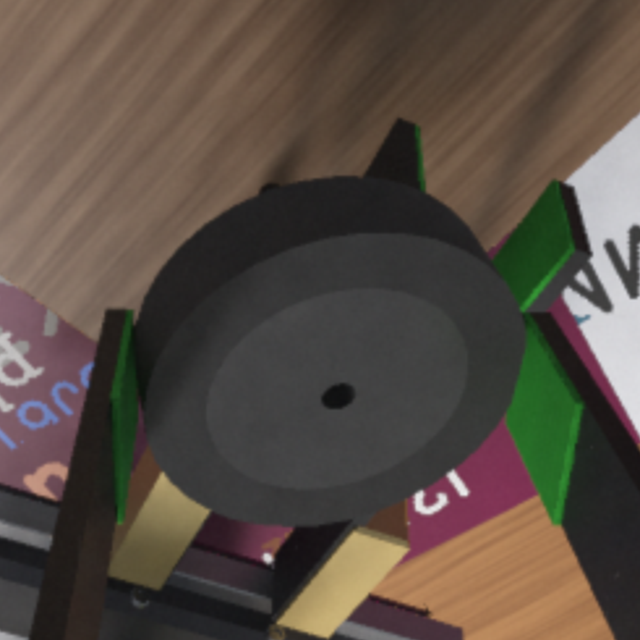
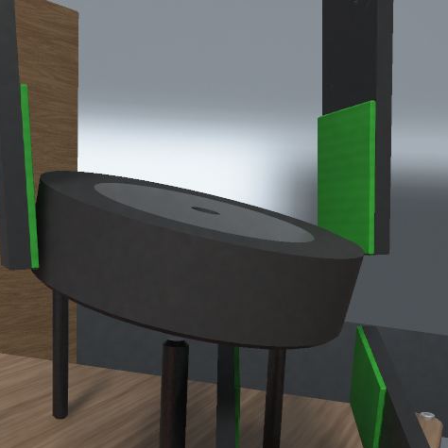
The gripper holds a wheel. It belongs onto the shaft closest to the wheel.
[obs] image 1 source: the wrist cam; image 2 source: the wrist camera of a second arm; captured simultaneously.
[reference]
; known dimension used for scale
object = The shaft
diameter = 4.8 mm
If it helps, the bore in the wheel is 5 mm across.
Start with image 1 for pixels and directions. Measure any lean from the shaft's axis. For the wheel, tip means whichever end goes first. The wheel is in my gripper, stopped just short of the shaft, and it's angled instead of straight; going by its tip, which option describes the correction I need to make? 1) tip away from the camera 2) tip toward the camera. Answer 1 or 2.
1

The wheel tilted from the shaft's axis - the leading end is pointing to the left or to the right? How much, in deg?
Left, 5°

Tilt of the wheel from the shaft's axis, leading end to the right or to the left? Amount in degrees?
Left, 5°

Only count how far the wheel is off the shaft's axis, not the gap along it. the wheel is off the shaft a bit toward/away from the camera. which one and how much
away, 0.8 mm

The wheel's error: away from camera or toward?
Away from the camera.
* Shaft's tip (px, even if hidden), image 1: (296, 301)
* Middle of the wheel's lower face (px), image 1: (313, 331)
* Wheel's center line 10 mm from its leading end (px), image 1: (330, 375)
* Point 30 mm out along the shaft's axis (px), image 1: (321, 410)
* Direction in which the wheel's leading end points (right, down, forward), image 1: [-0.18, -0.63, 0.76]
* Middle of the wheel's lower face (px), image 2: (187, 291)
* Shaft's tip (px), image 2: (175, 339)
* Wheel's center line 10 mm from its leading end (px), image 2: (199, 236)
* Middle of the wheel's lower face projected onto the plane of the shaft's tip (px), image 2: (185, 339)
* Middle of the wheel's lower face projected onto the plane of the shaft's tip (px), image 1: (306, 304)
